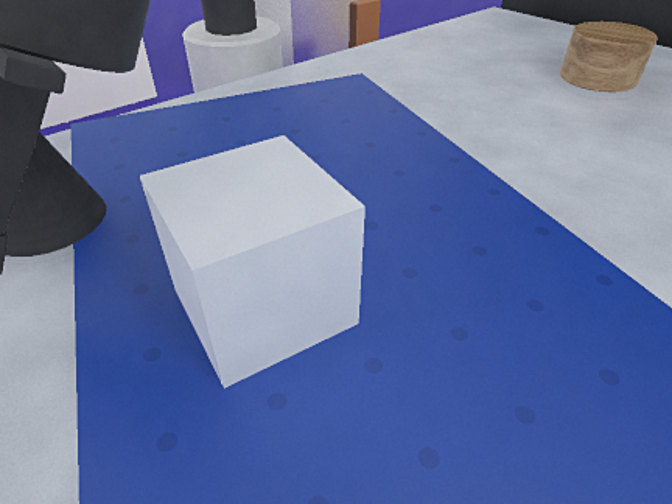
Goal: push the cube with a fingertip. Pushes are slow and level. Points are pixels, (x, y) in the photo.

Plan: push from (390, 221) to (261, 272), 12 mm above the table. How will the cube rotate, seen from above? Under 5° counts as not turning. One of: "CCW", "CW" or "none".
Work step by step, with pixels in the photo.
In the photo, it goes mostly left.
The center of mass is at (255, 254). Projected to the push's height, it's at (260, 286).
The push's line passes above the center of mass.
Pushing left, above the center of mass, turns it counterclockwise.
Answer: CCW
